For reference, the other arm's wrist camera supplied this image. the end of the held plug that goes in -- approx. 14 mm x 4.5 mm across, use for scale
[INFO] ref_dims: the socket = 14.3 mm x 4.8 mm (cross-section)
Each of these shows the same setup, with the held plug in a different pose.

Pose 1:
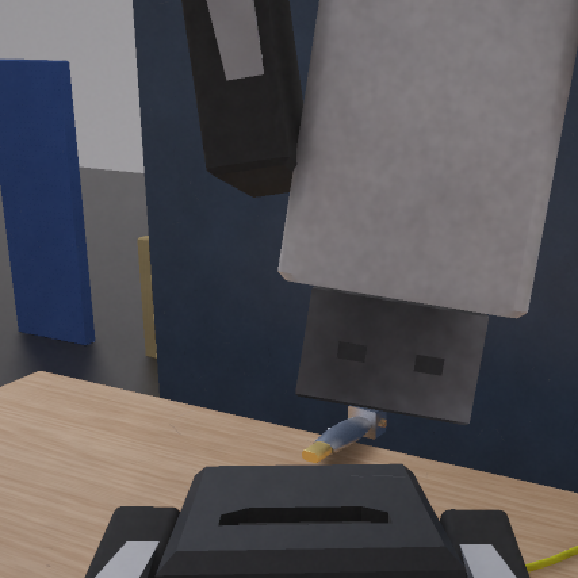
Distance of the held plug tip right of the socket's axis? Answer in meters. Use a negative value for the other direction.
0.006
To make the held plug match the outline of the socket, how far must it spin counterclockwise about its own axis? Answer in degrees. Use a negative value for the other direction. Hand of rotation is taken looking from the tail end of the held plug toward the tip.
7.7
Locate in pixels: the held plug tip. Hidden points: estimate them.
(382, 407)
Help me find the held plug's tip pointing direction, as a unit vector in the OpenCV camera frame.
[-0.16, 0.98, 0.12]
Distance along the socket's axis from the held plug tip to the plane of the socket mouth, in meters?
0.010 m

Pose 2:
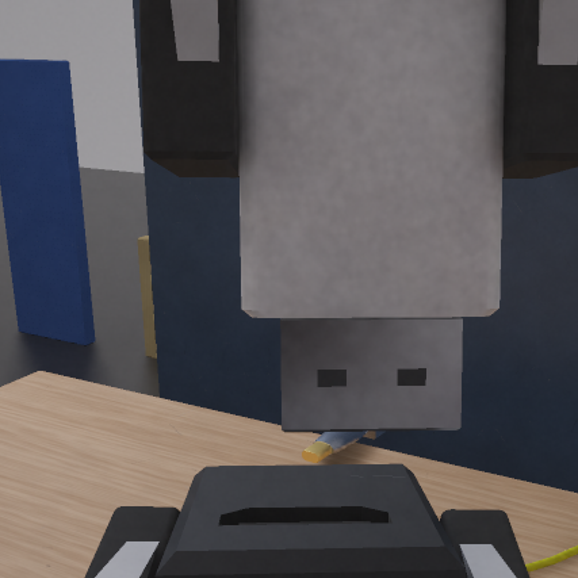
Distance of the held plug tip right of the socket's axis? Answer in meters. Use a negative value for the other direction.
0.005
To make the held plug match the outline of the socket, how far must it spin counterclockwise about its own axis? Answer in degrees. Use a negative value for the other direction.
0.0
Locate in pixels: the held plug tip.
(369, 426)
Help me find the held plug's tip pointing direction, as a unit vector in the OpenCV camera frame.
[0.00, 0.99, 0.13]
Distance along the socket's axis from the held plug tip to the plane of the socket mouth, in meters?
0.008 m

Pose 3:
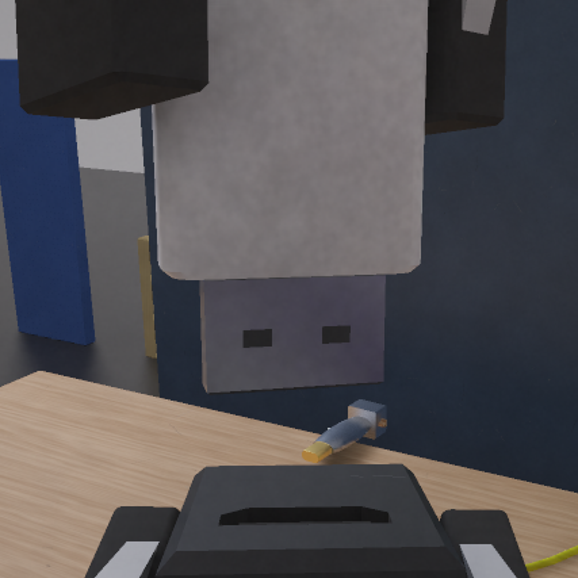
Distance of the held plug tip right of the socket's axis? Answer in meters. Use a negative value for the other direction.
-0.001
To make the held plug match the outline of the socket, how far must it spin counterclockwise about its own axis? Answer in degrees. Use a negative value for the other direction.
-12.0
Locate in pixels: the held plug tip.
(291, 383)
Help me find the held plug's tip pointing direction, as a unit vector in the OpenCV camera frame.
[-0.01, 0.97, 0.24]
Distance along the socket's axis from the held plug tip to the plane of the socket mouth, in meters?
0.012 m

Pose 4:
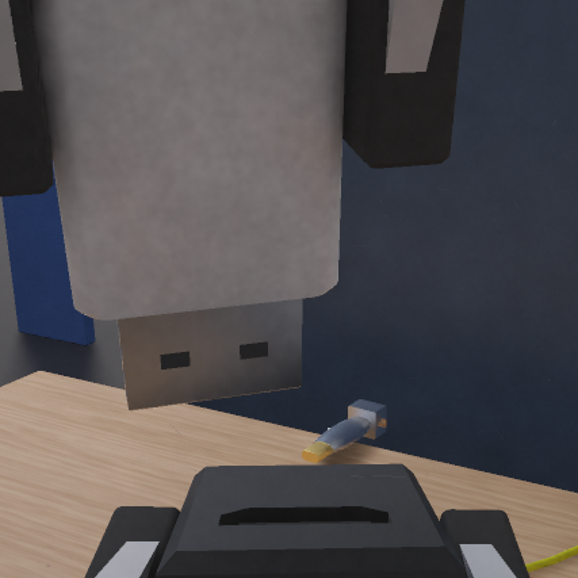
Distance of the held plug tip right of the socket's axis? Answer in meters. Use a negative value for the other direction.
-0.008
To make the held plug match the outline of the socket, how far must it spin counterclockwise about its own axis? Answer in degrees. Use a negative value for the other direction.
-13.6
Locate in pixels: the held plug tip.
(212, 385)
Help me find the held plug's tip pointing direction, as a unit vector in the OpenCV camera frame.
[-0.03, 0.85, 0.53]
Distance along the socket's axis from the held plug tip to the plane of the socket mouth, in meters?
0.011 m

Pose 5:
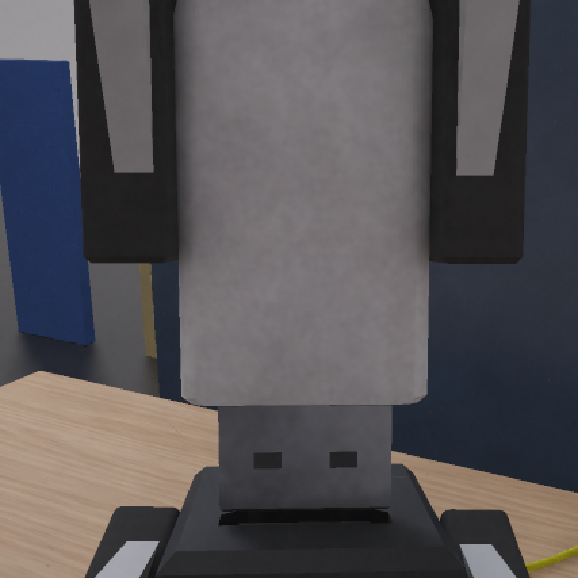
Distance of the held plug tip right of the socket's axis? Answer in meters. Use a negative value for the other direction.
0.000
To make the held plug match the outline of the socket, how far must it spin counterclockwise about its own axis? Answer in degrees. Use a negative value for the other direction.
0.0
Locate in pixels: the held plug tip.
(305, 503)
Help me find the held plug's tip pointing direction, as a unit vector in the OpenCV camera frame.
[0.00, 0.99, 0.14]
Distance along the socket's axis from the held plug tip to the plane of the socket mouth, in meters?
0.001 m

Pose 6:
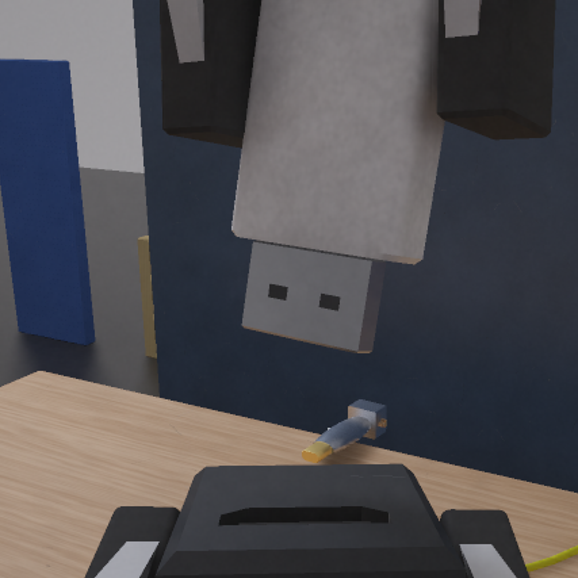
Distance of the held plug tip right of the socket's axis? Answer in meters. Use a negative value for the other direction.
0.000
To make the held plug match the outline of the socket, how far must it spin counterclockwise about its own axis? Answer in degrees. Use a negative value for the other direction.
35.9
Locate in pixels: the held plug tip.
(309, 340)
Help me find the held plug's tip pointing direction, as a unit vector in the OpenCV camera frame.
[-0.15, 0.98, 0.14]
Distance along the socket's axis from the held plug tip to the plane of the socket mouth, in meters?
0.013 m

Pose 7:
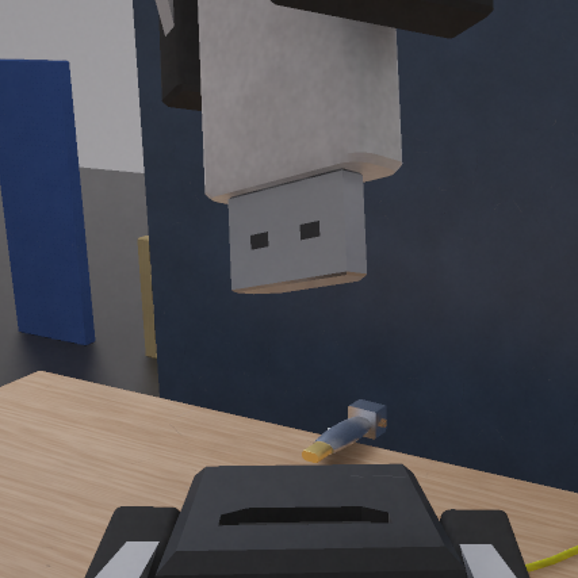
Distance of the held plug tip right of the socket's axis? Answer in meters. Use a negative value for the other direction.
0.000
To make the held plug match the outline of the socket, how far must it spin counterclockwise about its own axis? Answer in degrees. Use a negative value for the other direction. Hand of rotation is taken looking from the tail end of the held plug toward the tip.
43.5
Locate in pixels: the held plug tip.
(303, 285)
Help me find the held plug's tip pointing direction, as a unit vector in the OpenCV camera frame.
[0.04, 1.00, -0.04]
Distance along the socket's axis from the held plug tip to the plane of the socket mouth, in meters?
0.019 m

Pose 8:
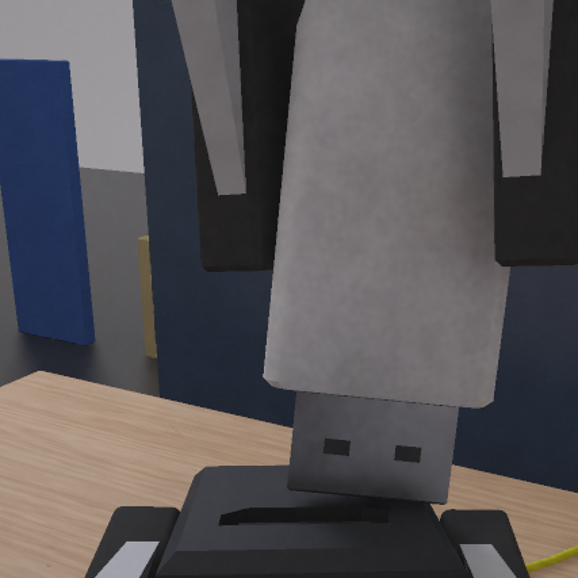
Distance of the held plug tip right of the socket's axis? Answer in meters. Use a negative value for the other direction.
0.005
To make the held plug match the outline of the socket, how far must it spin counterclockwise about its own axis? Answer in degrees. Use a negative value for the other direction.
1.8
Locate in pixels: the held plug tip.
(365, 491)
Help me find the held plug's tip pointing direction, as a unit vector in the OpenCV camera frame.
[-0.11, 0.99, 0.13]
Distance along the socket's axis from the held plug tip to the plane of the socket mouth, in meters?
0.001 m
